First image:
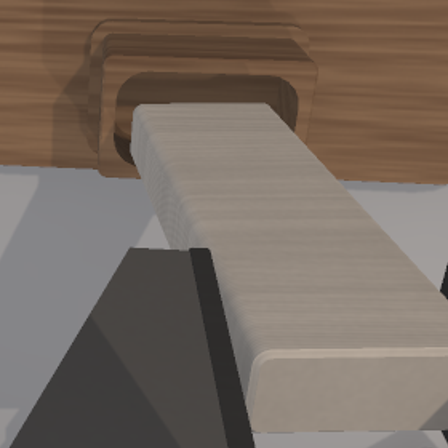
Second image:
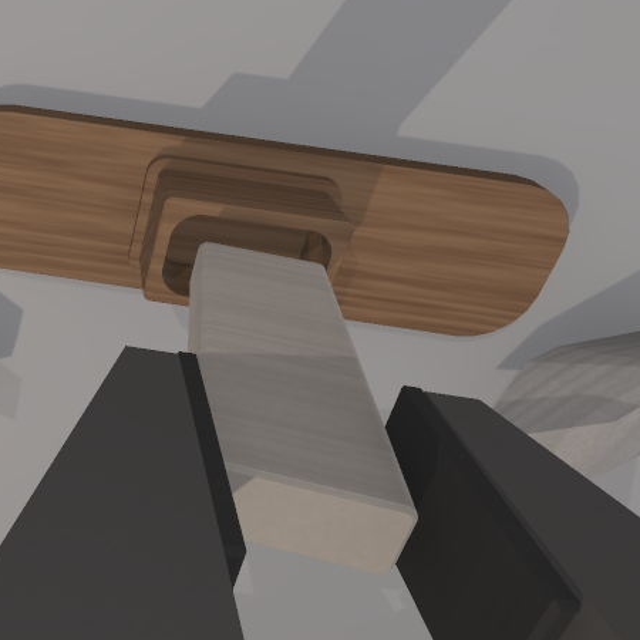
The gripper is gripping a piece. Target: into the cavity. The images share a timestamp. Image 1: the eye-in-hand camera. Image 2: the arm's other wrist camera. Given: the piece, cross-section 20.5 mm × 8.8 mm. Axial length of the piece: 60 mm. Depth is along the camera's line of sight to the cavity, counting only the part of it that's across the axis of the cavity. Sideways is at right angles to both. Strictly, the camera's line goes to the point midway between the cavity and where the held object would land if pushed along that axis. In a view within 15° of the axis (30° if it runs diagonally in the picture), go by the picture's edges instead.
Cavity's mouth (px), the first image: (204, 122)
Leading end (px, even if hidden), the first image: (199, 130)
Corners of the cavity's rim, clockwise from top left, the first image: (117, 70), (303, 76), (288, 173), (111, 165)
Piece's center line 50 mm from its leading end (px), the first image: (325, 324)
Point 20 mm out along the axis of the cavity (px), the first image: (221, 172)
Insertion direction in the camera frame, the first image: [0.10, -0.40, 0.91]
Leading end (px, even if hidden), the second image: (255, 275)
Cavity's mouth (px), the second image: (245, 264)
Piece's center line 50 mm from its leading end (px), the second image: (285, 456)
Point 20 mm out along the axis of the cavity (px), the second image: (268, 322)
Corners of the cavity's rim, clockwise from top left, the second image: (176, 210), (339, 234), (310, 314), (156, 291)
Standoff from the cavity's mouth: 0.38 cm
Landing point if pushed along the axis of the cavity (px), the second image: (251, 265)
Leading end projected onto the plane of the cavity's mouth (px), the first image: (196, 121)
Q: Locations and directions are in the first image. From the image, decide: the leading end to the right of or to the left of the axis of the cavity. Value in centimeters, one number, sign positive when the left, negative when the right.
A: 0.10
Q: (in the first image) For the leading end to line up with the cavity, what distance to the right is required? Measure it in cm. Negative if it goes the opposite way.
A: 0.10
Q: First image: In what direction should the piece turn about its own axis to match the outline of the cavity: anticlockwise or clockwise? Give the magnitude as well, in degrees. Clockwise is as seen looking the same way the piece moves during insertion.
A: 0°
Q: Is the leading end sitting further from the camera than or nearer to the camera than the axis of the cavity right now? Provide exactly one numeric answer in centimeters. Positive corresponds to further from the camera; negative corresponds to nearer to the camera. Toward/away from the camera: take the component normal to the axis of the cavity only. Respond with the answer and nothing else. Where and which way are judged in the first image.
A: -0.05
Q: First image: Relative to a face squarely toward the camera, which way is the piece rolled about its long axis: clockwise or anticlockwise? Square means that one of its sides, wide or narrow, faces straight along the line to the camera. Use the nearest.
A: Clockwise
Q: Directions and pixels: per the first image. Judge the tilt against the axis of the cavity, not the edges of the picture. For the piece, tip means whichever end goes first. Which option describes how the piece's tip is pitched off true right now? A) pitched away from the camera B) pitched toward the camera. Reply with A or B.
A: B
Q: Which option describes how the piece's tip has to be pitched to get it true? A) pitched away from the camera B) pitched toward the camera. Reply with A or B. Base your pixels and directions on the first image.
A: A
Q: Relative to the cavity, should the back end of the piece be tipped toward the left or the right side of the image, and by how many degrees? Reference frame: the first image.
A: Toward the left side, 6 degrees
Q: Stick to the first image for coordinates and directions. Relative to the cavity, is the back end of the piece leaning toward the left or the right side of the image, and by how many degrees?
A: Toward the right side, 6 degrees
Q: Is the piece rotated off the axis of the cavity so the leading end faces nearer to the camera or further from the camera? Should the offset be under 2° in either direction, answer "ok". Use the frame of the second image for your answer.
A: Further
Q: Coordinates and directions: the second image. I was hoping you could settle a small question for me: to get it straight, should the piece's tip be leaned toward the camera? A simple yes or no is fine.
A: Yes
